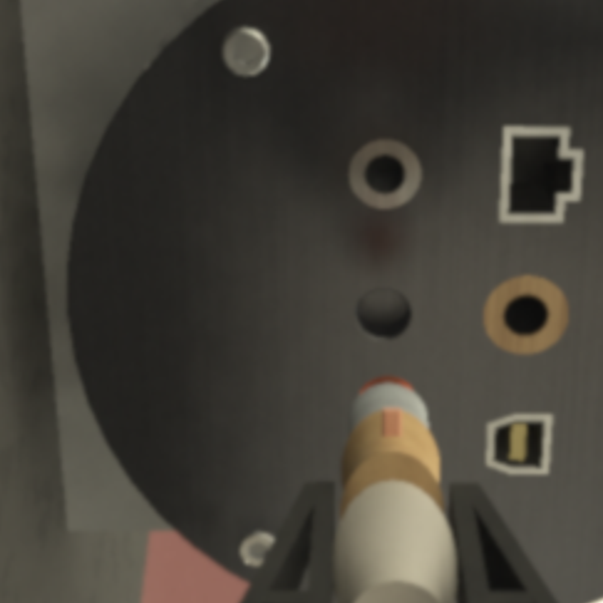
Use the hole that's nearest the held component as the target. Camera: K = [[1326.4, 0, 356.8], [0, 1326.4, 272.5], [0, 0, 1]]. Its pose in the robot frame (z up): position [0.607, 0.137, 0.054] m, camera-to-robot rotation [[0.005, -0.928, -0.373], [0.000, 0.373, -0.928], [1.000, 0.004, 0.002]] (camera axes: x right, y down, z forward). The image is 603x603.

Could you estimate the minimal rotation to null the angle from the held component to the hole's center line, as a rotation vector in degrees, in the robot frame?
[0, 0, 0]
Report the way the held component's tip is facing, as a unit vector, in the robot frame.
[0.00, -1.00, 0.00]
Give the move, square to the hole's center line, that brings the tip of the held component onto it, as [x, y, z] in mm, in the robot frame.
[0.0, 0.0, 0.0]
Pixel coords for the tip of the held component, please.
x=387, y=400
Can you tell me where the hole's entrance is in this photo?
x=383, y=314
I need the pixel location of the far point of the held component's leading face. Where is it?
x=388, y=425
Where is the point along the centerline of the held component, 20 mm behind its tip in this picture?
x=390, y=478
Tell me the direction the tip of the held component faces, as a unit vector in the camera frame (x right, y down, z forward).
[0.00, -0.37, 0.93]
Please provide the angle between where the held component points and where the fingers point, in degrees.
0
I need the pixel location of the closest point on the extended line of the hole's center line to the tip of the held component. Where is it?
x=387, y=400
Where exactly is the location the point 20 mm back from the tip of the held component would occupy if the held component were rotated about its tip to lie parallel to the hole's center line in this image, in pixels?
x=390, y=478
